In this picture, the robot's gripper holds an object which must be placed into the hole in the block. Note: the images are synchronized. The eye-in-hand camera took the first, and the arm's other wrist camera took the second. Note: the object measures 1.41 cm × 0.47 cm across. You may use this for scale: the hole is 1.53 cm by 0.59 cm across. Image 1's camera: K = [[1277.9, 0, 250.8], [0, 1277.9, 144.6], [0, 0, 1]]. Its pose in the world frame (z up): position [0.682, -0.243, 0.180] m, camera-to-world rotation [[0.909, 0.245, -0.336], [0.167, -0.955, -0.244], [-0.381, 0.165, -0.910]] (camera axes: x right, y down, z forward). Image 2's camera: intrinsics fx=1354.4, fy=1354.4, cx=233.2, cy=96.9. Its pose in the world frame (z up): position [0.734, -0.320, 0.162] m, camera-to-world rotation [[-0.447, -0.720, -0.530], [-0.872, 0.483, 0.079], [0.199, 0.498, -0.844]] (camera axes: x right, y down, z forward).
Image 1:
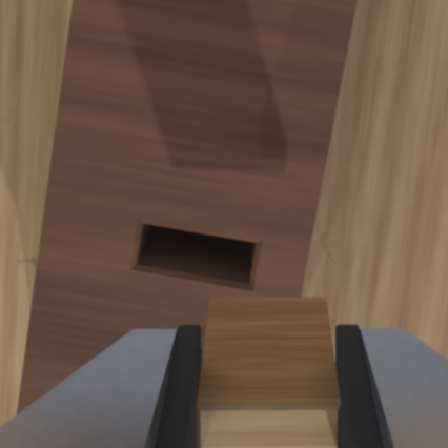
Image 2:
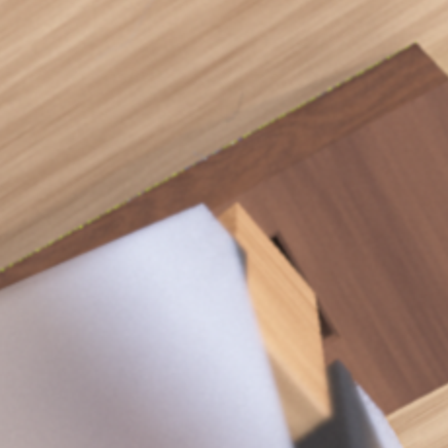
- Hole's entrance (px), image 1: (195, 255)
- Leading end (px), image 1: (268, 314)
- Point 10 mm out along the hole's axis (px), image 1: (189, 281)
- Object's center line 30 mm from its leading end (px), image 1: (268, 416)
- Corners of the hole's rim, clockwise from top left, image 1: (142, 224), (256, 244), (249, 285), (135, 266)
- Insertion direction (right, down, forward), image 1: [0.03, -0.24, 0.97]
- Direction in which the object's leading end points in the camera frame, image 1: [0.01, -0.21, 0.98]
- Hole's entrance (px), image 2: (285, 297)
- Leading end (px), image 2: (260, 259)
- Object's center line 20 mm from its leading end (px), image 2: (261, 324)
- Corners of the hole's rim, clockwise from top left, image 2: (235, 258), (276, 236), (334, 336), (294, 357)
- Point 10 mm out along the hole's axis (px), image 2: (290, 327)
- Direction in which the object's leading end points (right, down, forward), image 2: [0.01, -0.21, 0.98]
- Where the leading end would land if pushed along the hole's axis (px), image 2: (255, 225)
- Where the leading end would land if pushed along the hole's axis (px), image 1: (270, 277)

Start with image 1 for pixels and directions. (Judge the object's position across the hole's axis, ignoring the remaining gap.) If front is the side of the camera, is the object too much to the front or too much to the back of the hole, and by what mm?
Too much to the back, 1.7 mm.

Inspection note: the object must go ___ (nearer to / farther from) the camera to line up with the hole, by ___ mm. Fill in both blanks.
Nearer to, 1.7 mm

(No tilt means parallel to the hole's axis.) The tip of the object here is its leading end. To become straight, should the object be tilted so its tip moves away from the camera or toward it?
It should be tilted so its tip moves toward the camera.

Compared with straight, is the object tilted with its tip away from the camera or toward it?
It's tilted with its tip away from the camera.

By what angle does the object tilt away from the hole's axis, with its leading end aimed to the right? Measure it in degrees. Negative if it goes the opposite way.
-1

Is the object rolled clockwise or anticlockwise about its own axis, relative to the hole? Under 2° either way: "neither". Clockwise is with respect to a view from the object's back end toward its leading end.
Anticlockwise

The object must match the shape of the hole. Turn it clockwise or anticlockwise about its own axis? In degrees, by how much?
Clockwise, 10°

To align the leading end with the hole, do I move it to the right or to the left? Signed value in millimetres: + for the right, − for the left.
-10.2

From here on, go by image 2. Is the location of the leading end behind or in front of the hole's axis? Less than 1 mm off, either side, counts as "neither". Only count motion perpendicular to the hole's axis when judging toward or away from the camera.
In front

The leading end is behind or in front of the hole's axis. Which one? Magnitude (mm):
In front, 10.1 mm
